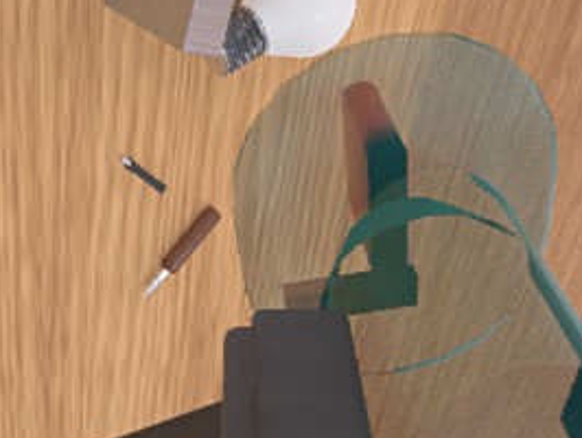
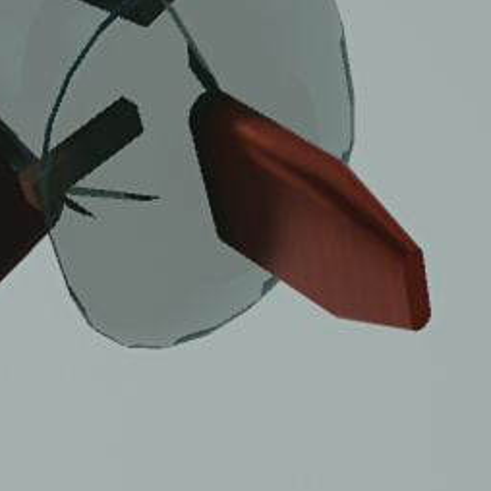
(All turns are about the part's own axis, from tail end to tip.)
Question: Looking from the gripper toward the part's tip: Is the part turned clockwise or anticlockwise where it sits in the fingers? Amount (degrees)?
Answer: Anticlockwise, 10°
